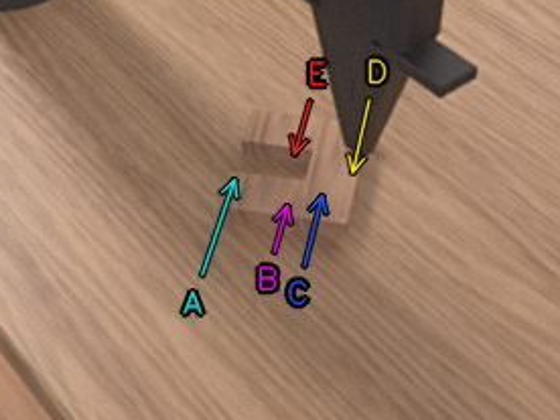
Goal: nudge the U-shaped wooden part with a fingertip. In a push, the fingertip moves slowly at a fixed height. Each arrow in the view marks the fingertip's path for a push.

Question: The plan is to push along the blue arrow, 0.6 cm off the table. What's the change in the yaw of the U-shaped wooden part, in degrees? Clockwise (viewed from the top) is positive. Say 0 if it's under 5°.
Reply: -11
